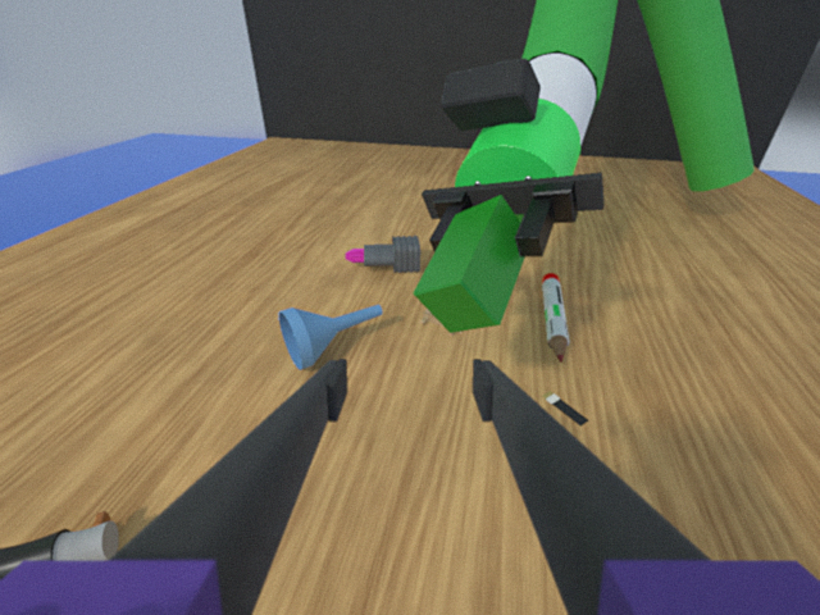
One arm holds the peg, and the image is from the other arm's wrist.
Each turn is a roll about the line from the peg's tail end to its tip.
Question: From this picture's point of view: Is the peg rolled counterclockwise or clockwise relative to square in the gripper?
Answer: counterclockwise
